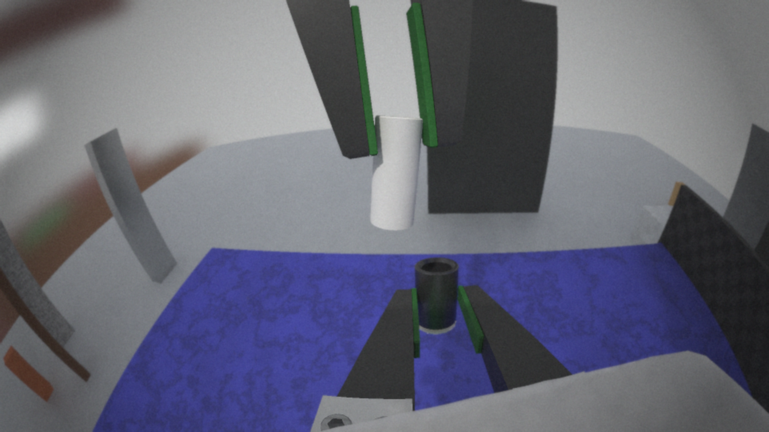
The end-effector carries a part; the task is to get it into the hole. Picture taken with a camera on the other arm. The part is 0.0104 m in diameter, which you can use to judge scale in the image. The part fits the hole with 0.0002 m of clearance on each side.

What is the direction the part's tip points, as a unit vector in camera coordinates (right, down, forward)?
[-0.06, 0.93, 0.38]
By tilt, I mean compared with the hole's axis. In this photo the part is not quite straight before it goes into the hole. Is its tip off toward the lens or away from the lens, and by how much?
Away from the lens, 9°
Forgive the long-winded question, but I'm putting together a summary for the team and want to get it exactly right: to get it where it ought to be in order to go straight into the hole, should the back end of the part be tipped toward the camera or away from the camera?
Away
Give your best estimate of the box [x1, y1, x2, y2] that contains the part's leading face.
[370, 213, 413, 230]
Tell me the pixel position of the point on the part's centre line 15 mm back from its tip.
[396, 159]
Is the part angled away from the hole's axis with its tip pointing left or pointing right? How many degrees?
8° left
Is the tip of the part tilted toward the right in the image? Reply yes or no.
no
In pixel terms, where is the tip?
[392, 221]
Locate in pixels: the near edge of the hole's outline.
[437, 271]
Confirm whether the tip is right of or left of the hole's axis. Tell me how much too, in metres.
0.0124 m left
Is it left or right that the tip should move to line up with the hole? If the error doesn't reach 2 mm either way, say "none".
Right
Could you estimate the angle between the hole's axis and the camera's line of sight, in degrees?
67
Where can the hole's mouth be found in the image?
[436, 264]
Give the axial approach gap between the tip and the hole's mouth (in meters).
0.0226
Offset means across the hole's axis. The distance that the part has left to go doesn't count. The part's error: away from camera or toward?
Toward the camera.
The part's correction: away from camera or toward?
Away from the camera.
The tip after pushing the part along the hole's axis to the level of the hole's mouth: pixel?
[396, 302]
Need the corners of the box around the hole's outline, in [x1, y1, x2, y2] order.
[421, 259, 451, 271]
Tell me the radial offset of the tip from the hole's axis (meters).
0.0285
